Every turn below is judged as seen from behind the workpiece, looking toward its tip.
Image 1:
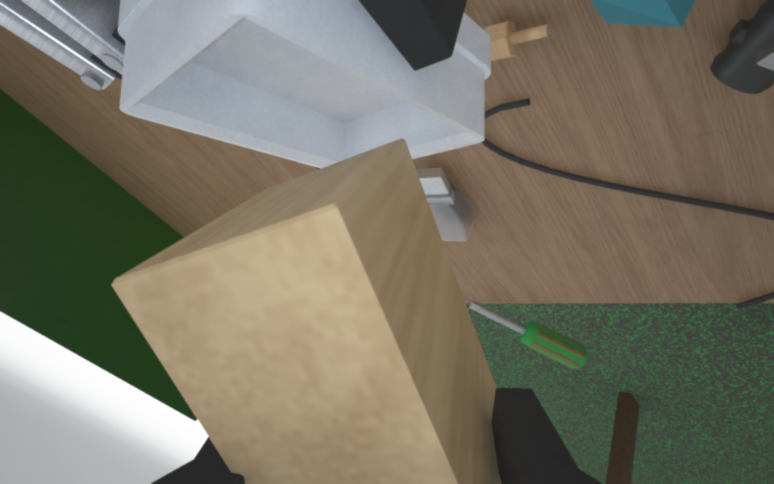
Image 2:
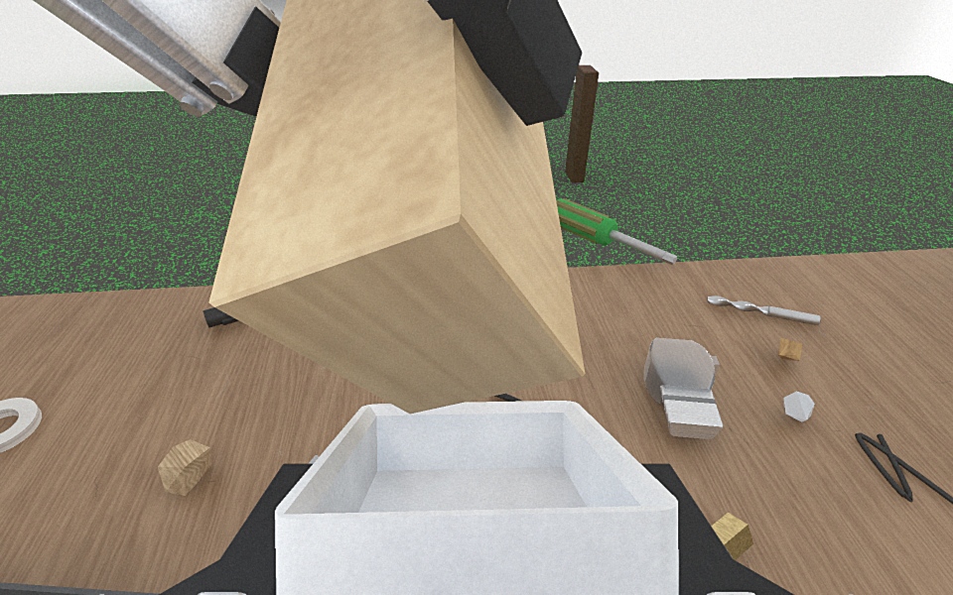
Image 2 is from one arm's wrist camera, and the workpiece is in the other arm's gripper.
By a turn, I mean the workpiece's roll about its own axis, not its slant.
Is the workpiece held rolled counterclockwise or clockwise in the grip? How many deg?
11.2° counterclockwise
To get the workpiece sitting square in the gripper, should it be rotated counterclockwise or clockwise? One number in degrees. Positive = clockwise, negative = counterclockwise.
11.2
